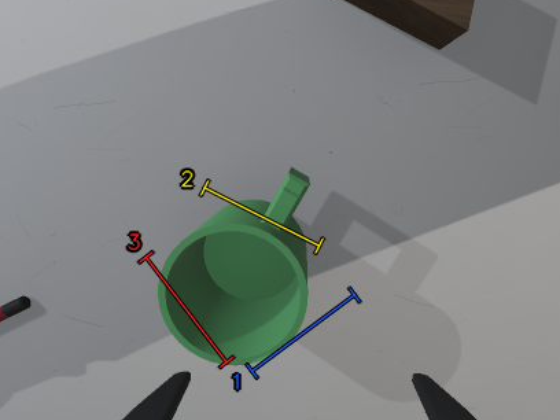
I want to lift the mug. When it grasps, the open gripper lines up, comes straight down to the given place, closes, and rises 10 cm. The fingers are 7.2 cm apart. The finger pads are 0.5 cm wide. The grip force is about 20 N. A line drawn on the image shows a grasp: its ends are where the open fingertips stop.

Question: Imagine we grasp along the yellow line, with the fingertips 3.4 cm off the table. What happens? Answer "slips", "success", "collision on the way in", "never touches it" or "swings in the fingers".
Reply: success
